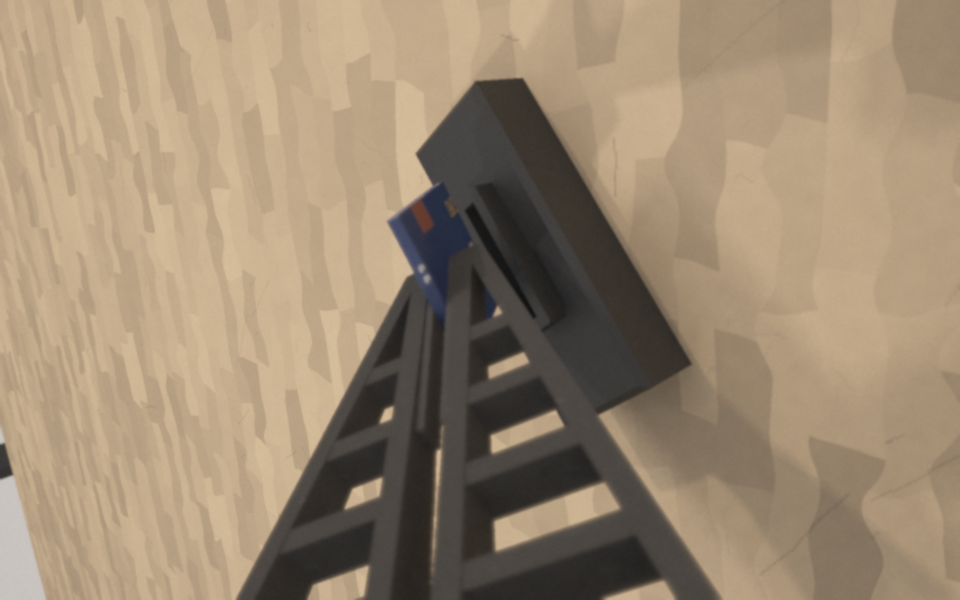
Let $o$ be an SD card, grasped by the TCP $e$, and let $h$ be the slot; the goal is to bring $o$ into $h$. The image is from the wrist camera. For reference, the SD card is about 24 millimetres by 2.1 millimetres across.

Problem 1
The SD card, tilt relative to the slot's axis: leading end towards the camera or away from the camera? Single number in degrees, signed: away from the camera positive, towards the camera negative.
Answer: +34

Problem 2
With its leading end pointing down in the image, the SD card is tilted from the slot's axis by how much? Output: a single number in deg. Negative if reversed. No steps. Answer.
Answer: -11

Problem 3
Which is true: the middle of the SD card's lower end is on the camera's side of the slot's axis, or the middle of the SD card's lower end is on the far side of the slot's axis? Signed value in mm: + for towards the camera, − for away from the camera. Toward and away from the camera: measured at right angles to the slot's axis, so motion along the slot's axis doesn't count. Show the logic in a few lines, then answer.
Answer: Leading end at (467, 242), slot at (499, 262)
Gap along the axis ≈ 5.0 mm
Pushed straight in, it lands at (486, 237)
Its miss has a component of 6.0 px away from the camera
Scale that way ≈ 3.74 px/mm
Offset = 6.0 / 3.74 = 1.6 mm
So: -1.6

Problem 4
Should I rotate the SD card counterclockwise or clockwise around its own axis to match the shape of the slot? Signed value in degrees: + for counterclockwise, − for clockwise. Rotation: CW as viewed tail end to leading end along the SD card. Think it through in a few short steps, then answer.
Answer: Across its leading end, its midline runs from (437, 183) to (496, 299)
Matched to the slot, that would run from (425, 191) to (508, 291)
So it's rolled about 13° clockwise
So: +13

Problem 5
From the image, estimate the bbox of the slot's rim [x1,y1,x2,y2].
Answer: [464, 201, 537, 323]

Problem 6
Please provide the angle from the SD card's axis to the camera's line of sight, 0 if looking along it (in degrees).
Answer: 16°

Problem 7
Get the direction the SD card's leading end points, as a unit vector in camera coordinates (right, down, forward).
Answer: [0.15, -0.30, 0.94]

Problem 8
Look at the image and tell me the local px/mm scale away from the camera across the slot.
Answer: 3.8
